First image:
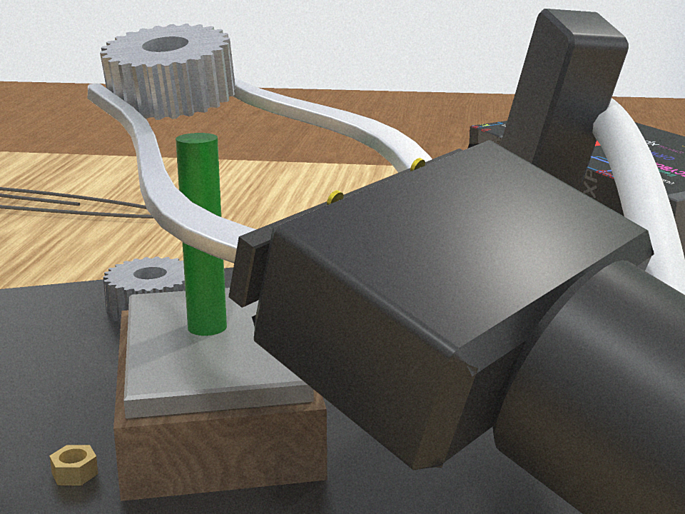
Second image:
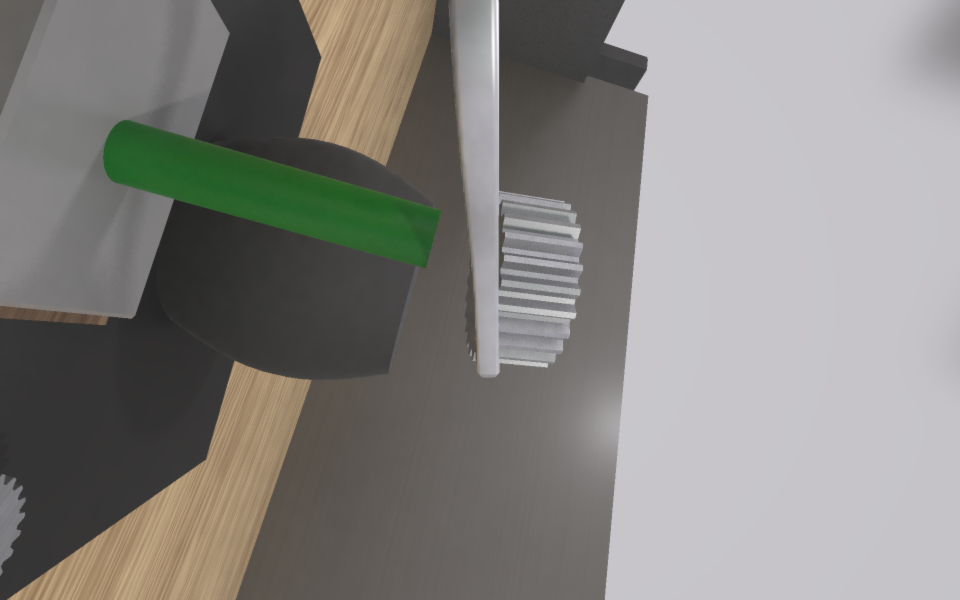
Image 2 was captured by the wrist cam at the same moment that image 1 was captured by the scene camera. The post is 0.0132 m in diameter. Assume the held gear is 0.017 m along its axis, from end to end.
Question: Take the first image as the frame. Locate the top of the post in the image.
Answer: (196,137)

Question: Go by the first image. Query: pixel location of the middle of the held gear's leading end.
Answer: (172,95)

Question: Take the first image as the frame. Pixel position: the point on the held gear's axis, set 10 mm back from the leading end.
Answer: (168,64)

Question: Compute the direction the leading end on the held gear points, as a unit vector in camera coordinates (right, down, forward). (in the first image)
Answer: [0.06, 0.86, 0.50]

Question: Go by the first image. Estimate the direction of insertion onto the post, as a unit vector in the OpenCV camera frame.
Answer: [0.01, 0.94, 0.35]

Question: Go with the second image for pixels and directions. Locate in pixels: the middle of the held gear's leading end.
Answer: (482,276)

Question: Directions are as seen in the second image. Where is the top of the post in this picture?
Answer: (433,239)

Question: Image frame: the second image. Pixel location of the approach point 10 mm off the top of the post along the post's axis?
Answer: (477,251)

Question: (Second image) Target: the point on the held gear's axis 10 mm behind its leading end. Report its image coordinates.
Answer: (523,281)

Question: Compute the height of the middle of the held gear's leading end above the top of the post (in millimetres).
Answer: 13.1

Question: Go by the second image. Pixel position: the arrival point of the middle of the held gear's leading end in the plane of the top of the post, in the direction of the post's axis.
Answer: (427,261)

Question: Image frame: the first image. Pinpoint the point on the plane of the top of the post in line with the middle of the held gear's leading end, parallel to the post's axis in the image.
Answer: (175,135)

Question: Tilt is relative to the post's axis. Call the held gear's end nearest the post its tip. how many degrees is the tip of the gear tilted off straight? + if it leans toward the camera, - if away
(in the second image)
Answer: +6°

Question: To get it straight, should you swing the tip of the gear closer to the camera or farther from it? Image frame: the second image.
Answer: farther

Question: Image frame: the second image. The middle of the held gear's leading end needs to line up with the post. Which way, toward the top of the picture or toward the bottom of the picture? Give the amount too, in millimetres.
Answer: 5.0 mm up

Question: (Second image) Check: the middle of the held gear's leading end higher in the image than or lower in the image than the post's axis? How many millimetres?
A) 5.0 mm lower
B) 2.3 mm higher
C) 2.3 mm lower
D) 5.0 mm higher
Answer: A

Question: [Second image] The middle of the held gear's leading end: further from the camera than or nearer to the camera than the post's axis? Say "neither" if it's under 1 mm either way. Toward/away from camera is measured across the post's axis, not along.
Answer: Further

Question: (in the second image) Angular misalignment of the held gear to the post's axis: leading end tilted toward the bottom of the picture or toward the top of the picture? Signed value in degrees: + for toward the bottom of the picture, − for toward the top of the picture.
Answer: 8

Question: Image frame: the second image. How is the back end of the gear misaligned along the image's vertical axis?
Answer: Tilted up

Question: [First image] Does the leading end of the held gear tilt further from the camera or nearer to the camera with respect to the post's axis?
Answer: Further

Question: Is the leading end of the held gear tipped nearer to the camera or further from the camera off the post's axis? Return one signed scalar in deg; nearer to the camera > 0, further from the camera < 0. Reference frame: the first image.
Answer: -9

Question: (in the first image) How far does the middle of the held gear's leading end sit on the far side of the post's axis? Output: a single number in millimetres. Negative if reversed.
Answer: 3.8

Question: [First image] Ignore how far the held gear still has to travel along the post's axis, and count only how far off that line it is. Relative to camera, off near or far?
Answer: Far
